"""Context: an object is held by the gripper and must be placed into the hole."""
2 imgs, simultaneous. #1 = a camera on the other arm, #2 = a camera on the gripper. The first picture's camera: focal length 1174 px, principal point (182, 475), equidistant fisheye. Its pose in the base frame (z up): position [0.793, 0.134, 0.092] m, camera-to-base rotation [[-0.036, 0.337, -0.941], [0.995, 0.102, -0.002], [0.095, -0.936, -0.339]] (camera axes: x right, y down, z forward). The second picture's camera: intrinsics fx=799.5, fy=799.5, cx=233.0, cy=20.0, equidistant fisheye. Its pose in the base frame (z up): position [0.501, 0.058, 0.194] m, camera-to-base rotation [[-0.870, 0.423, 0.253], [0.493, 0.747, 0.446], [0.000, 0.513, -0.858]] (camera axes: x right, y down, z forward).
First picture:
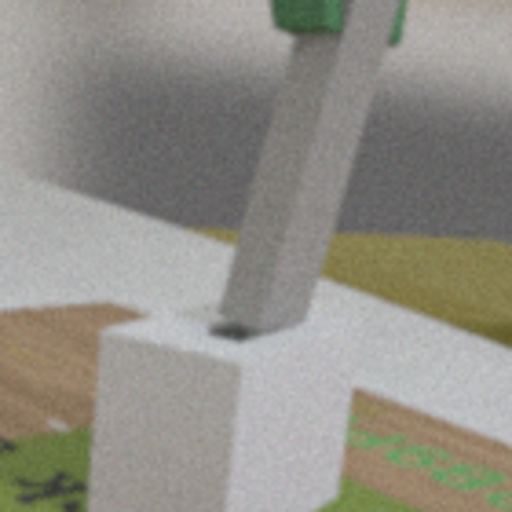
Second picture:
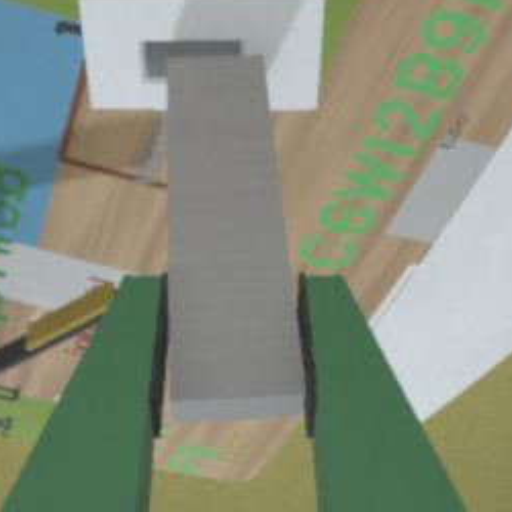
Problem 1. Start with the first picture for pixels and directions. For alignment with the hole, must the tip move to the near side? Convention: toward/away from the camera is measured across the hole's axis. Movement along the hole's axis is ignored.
Yes
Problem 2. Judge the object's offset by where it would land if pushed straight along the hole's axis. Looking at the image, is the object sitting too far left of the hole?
No
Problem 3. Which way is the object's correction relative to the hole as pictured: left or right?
Left
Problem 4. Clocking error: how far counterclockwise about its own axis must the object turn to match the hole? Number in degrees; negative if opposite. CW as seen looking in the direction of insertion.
0
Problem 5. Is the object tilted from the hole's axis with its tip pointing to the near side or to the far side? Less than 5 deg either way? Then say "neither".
neither
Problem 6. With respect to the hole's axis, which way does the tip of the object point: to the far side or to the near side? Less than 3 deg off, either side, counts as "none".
none
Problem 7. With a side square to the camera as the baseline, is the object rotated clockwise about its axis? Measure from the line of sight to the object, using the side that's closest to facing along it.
Yes
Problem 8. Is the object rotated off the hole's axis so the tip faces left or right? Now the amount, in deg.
9 deg left
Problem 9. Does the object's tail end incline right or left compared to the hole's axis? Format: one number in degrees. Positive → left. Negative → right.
-9
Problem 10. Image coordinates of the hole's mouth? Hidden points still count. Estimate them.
(242, 328)
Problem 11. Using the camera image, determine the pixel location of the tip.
(262, 319)
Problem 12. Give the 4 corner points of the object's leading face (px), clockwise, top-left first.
(216, 314), (266, 307), (304, 323), (258, 331)
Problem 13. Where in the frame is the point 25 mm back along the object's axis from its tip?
(295, 203)
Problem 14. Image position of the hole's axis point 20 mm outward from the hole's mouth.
(253, 231)
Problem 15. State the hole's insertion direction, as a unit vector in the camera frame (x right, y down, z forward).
[-0.10, 0.94, 0.34]
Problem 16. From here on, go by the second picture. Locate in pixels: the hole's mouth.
(192, 62)
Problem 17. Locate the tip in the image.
(215, 71)
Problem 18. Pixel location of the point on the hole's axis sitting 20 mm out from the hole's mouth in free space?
(188, 115)
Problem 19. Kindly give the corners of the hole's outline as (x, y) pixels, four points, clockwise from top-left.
(143, 43), (241, 43), (241, 80), (146, 80)
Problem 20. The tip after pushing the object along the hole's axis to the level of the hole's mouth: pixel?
(215, 68)
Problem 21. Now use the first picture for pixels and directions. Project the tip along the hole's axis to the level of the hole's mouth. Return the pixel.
(261, 326)
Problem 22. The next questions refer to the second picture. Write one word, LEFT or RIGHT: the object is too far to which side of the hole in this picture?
RIGHT
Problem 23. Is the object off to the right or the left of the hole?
It's off to the right.
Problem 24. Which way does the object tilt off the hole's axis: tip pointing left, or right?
Left
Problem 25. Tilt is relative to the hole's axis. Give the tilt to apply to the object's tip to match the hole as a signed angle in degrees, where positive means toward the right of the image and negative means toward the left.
+4°
